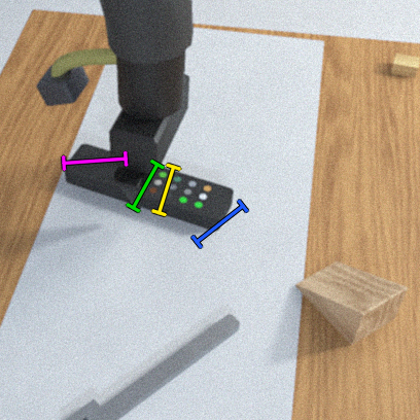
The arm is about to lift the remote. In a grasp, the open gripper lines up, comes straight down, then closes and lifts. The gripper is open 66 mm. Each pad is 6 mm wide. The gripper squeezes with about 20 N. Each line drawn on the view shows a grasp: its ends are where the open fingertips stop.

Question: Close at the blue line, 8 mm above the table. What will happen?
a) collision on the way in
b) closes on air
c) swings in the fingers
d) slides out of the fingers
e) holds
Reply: d
